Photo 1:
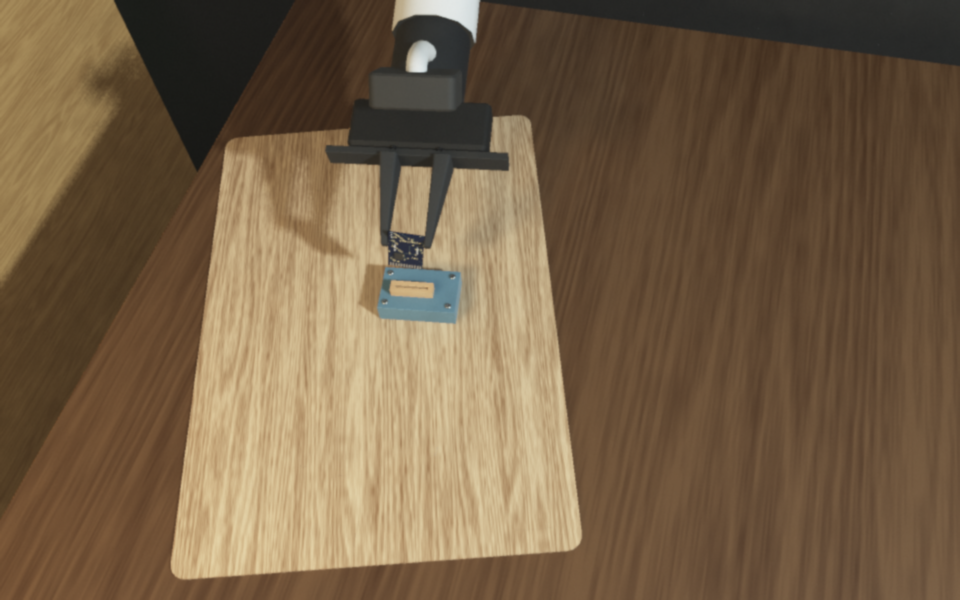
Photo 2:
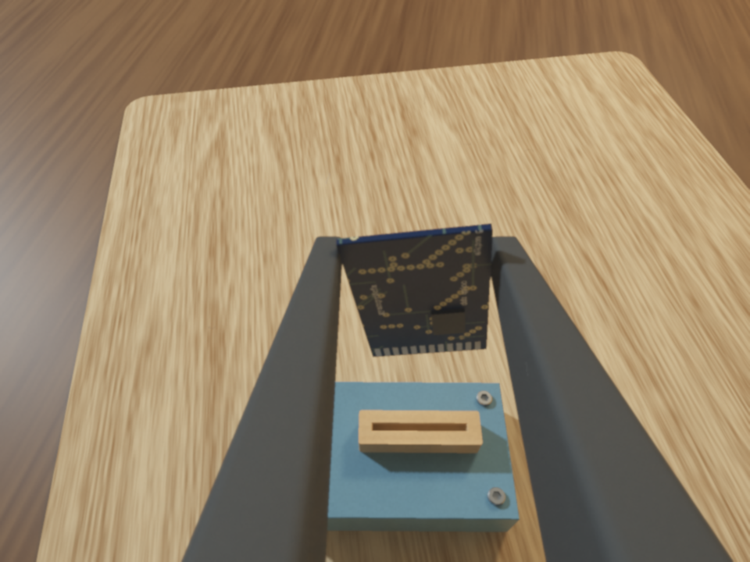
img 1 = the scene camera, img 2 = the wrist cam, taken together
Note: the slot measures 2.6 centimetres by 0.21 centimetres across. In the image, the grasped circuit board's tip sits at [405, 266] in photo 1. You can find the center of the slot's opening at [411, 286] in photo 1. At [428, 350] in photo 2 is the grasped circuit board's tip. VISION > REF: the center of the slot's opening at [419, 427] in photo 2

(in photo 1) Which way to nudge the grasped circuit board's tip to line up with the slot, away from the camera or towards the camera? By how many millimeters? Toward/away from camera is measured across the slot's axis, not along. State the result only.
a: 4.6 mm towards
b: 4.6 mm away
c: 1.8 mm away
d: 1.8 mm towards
b
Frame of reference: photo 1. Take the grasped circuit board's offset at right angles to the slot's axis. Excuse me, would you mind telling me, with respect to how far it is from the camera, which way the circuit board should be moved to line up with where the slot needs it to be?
Farther from the camera
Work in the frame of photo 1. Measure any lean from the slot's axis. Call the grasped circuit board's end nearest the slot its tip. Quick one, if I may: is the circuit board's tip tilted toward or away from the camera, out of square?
Away
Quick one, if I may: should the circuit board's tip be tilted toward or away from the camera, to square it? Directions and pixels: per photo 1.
Toward
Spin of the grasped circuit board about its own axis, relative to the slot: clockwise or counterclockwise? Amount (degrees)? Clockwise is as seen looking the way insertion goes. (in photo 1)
Counterclockwise, 0.5°
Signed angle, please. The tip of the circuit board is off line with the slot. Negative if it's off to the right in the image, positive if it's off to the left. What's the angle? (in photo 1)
8.1°
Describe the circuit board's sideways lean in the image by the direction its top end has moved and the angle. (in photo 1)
Right, 8.1°
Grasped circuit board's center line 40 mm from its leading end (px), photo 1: [406, 234]
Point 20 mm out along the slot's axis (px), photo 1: [408, 272]
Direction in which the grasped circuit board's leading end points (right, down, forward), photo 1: [-0.10, 0.53, 0.84]
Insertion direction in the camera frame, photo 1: [0.05, 0.54, 0.84]
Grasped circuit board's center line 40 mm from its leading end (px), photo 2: [413, 235]
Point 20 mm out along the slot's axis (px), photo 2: [425, 397]
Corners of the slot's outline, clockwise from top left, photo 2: [372, 423], [466, 423], [467, 431], [372, 430]
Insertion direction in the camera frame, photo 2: [0.00, 0.59, 0.81]
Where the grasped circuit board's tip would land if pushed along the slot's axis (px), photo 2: [418, 410]
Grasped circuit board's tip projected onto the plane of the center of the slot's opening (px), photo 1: [410, 292]
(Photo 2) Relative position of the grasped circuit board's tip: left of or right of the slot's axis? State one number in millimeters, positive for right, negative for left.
-1.1
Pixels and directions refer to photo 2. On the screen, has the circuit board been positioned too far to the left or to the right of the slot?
It has been positioned too far to the left.
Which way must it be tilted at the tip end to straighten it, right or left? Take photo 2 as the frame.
left
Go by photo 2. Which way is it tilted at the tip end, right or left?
right
